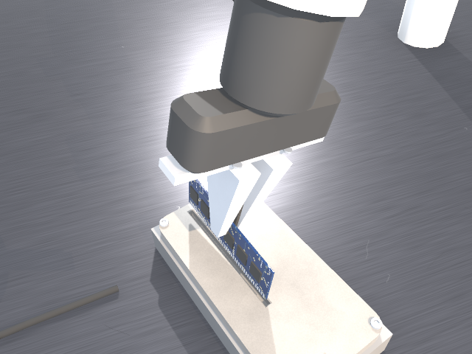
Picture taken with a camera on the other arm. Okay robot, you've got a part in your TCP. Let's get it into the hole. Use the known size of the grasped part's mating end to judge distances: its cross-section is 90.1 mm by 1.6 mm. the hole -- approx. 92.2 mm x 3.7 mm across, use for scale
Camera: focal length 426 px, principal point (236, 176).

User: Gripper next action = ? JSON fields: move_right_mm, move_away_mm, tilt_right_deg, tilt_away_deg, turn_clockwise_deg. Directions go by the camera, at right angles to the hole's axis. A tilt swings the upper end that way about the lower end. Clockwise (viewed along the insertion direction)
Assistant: {"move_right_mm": 0.2, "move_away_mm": -1.4, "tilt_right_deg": -6, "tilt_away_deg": 2, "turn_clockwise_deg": 0}
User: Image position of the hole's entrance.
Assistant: (225, 253)
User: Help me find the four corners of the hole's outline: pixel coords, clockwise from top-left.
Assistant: (188, 212), (192, 209), (270, 302), (265, 305)
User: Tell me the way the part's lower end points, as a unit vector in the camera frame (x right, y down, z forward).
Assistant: [-0.08, 0.68, 0.73]
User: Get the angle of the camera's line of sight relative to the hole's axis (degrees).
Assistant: 35 deg
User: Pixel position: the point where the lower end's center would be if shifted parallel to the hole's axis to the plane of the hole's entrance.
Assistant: (225, 251)
